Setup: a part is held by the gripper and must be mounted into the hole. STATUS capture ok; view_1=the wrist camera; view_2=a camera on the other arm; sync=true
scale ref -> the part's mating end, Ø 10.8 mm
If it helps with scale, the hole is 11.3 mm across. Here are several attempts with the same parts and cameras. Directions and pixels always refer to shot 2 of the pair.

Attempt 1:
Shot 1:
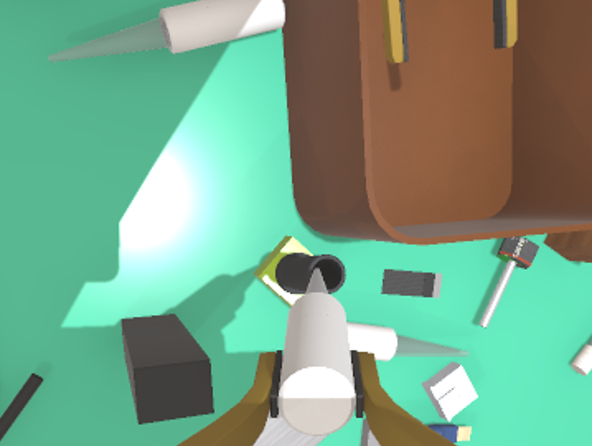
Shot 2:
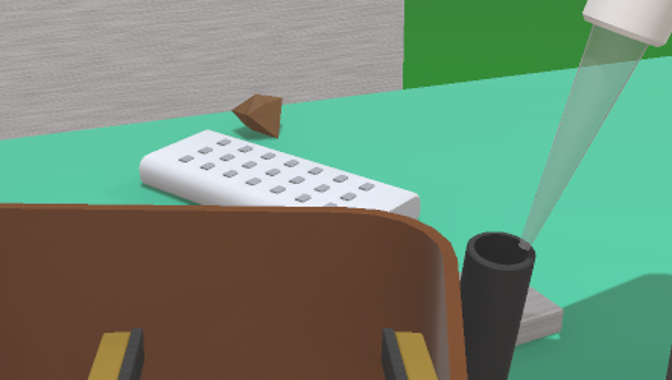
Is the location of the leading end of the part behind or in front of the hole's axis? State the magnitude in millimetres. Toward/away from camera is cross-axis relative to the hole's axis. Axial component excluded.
0.8 mm in front

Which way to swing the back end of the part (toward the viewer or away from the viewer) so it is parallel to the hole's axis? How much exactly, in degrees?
18.6 degrees toward

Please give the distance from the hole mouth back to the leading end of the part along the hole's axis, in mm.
1.9

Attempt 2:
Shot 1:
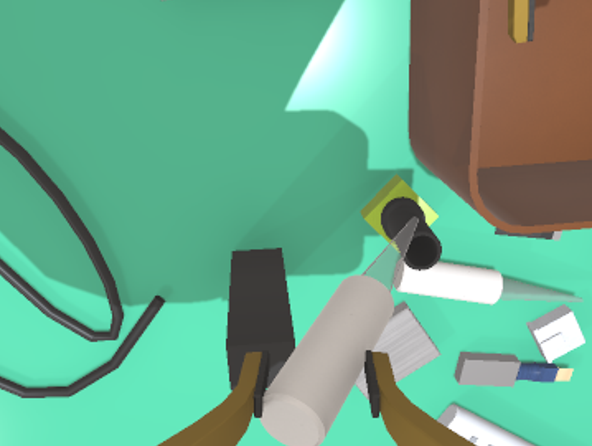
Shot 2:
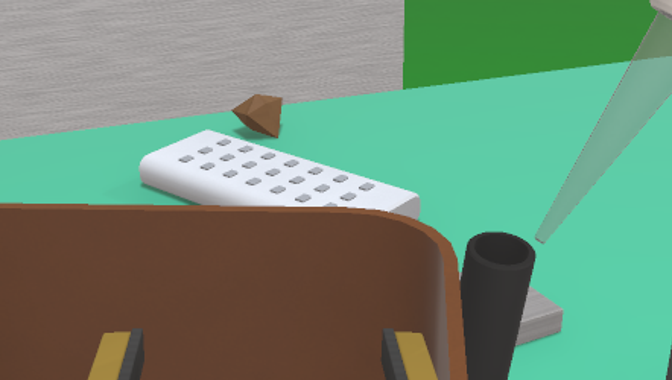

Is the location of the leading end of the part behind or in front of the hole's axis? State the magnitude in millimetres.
12.9 mm in front

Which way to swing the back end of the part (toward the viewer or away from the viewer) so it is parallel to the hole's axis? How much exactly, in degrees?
21.3 degrees toward

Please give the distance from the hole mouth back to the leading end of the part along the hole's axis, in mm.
11.8

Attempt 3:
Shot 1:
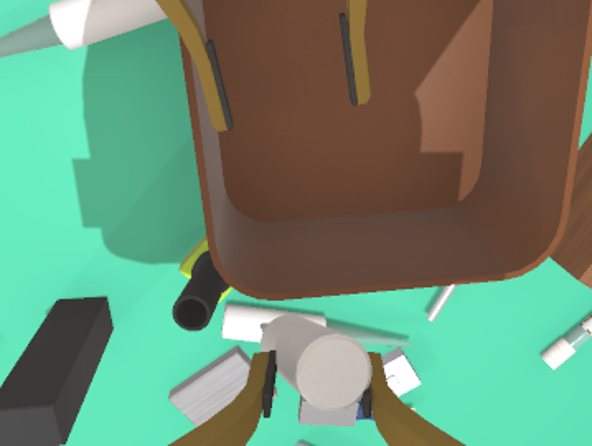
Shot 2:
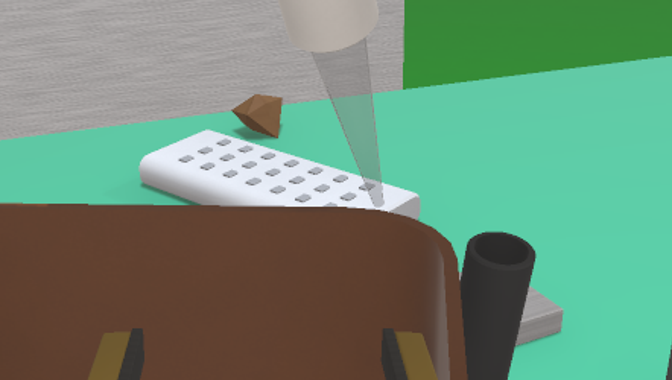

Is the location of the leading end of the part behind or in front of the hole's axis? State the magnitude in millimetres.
1.3 mm behind

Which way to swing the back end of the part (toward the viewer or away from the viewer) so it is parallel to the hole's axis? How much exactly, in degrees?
16.6 degrees away

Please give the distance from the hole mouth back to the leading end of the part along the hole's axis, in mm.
5.6
